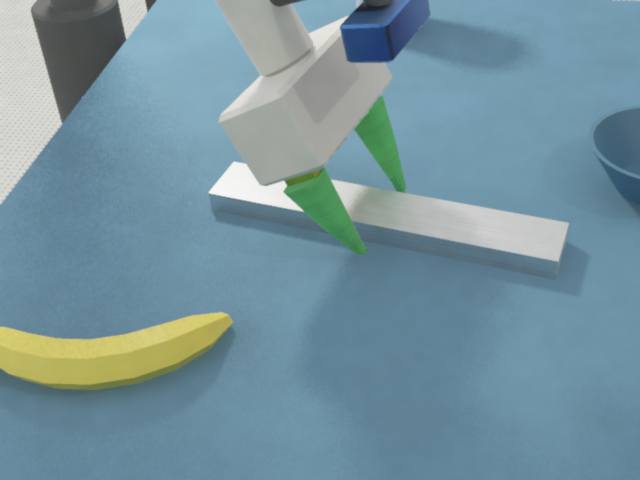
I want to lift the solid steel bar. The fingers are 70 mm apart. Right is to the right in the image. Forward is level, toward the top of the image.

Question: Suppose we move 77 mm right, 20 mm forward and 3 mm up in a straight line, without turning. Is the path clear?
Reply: No.
